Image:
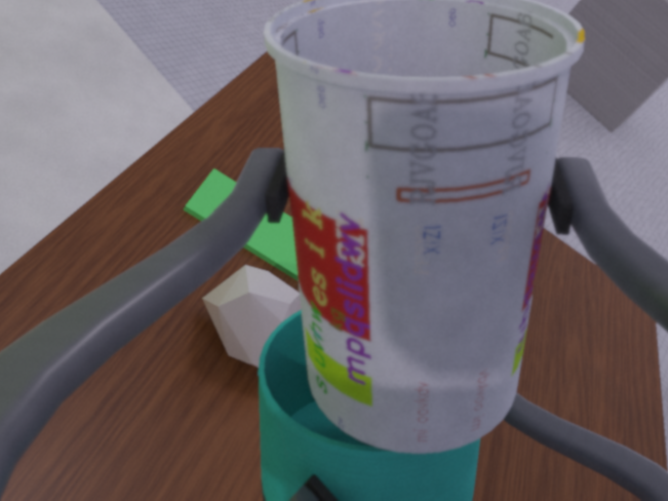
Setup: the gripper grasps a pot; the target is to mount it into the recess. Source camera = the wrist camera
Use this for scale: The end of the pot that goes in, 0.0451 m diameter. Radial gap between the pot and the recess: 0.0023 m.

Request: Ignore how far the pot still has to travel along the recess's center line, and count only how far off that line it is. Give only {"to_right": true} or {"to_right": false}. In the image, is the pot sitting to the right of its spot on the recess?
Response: {"to_right": true}
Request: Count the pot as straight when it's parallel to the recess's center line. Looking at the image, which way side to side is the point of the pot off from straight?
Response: Right
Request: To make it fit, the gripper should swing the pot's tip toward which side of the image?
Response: Left
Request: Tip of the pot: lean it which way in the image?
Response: Left
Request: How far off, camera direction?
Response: 6.2 mm too close to the camera.
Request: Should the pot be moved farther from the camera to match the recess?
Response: Yes
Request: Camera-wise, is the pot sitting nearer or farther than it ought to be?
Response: nearer
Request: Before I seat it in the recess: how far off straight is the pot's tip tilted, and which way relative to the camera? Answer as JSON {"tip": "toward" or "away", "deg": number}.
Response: {"tip": "away", "deg": 4}
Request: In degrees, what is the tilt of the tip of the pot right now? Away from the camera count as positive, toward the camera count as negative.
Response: +4°
